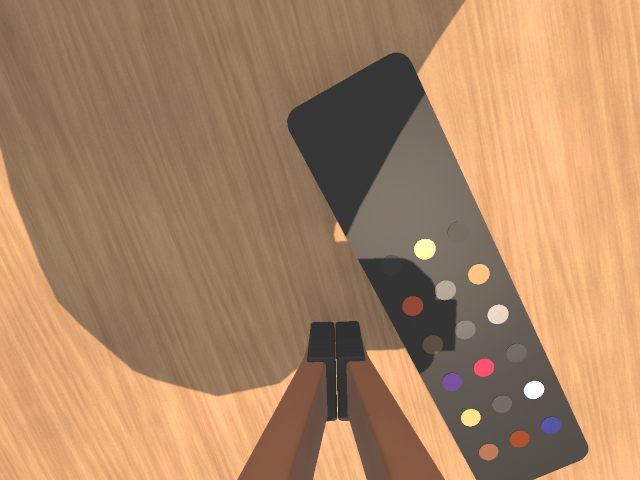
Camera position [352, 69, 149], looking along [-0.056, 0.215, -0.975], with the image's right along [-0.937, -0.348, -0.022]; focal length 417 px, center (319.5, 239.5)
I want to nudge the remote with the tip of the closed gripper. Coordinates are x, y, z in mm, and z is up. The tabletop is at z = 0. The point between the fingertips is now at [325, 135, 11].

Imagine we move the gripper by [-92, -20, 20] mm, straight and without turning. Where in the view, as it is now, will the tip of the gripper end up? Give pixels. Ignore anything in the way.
[627, 420]

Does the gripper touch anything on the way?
Yes.
